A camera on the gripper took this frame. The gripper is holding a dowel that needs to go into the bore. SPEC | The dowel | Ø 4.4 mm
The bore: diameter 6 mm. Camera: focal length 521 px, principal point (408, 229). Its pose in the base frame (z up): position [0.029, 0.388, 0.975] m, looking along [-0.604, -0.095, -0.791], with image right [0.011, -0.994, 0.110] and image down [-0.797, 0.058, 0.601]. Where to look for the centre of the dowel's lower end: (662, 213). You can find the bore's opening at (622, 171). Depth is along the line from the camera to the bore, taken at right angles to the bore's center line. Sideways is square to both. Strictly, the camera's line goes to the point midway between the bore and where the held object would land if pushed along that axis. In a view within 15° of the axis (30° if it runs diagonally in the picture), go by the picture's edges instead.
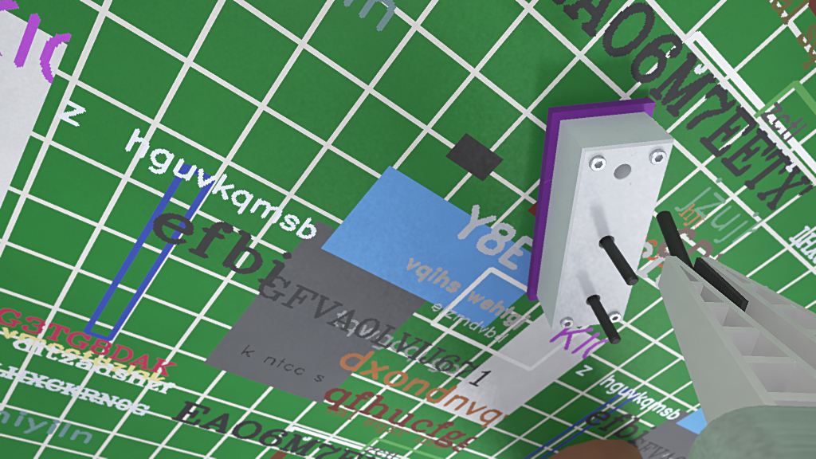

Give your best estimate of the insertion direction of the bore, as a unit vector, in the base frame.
[0.00, 0.00, -1.00]
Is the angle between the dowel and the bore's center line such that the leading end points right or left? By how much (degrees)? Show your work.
Leading end at (662, 213)
10 mm back along its center line: (672, 238)
If it were straight, that would be at (679, 233)
The difference has a component of 8.6 px left
At about 3.58 px/mm, that's 8.6 / 3.58 = 2.4 mm
Its back end leans asin(2.4 / 10) = 14° that way, so its leading end points right
Final answer: 14° right
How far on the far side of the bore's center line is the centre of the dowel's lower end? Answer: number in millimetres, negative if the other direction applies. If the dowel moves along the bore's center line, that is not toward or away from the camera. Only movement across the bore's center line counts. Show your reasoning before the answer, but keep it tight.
Leading end at (662, 213), bore at (622, 171)
Gap along the axis ≈ 23.3 mm
Pushed straight in, it lands at (629, 175)
Its miss has a component of 7.0 px farther from the camera
Scale that way ≈ 2.16 px/mm
Offset = 7.0 / 2.16 = 3.2 mm
Final answer: 3.2
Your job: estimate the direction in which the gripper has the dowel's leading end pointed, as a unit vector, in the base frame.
[0.22, -0.12, -0.97]
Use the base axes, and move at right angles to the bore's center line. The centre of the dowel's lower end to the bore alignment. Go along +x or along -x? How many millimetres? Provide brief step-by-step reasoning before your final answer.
Move right ≈ -0.9 mm, along [0.71, -0.70, 0.00]
Move farther from the camera ≈ -3.3 mm, along [-0.70, -0.71, 0.00]
x: -0.9 × 0.71 + -3.3 × -0.7 = 1.7 mm
Final answer: 1.7 mm +x
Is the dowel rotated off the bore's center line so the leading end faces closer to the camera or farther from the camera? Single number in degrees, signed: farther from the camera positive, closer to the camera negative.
-4
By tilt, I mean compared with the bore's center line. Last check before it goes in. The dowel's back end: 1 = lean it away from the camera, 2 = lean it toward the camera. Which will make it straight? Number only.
2
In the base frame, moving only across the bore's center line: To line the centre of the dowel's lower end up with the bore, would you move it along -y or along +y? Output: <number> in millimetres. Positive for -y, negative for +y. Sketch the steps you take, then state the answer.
Move right ≈ -0.9 mm, along [0.71, -0.70, 0.00]
Move farther from the camera ≈ -3.3 mm, along [-0.70, -0.71, 0.00]
y: -0.9 × -0.7 + -3.3 × -0.71 = 3.0 mm
Final answer: -3.0
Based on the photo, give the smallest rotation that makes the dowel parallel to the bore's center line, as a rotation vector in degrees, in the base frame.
[7, 13, 0]
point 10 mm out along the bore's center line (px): (636, 187)
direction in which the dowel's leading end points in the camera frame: [0.02, -0.76, 0.65]
